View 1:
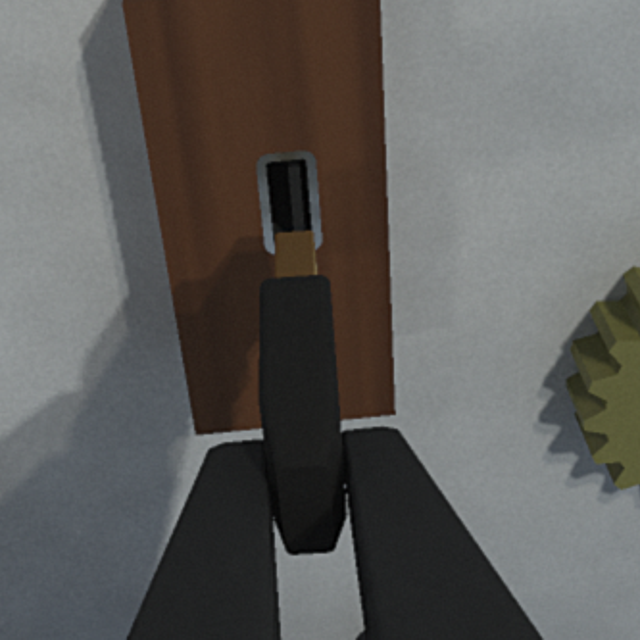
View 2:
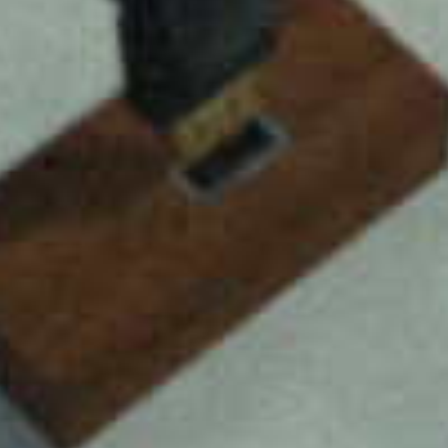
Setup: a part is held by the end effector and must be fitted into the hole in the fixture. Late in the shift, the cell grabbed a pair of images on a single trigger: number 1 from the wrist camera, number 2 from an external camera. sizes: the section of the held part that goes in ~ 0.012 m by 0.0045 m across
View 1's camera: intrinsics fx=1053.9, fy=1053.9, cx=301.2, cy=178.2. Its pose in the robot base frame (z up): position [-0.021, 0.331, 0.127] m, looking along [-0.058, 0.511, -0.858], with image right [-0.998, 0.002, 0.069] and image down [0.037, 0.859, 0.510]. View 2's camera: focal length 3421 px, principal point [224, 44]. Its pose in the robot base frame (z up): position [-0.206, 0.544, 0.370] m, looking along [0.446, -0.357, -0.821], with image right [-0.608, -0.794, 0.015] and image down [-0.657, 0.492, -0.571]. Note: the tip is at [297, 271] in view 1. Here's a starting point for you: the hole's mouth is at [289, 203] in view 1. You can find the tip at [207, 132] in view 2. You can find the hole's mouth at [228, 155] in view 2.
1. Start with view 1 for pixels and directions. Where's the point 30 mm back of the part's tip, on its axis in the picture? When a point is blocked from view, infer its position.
[305, 469]
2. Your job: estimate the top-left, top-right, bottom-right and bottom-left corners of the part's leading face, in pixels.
[274, 232], [313, 229], [320, 308], [283, 311]
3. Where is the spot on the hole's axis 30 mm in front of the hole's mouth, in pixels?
[307, 364]
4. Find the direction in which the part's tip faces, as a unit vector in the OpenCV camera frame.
[-0.03, -0.55, 0.83]
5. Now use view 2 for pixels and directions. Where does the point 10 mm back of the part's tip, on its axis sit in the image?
[202, 85]
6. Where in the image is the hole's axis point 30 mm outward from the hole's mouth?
[232, 15]
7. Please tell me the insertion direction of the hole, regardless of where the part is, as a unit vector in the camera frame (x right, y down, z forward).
[-0.02, 0.57, 0.82]
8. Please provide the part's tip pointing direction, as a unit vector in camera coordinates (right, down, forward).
[0.05, 0.58, 0.82]
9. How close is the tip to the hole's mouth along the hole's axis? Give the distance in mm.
9 mm
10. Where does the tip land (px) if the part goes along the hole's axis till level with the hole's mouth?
[206, 173]
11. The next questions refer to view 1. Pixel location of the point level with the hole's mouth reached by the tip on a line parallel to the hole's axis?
[293, 228]
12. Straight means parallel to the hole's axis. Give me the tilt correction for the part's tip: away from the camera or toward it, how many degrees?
Away from the camera, 2.5°
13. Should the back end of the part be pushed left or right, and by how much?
Right, 2.7°
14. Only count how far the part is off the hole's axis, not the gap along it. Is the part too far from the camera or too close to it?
Too far from the camera, by 4 mm.
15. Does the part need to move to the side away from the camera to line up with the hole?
No
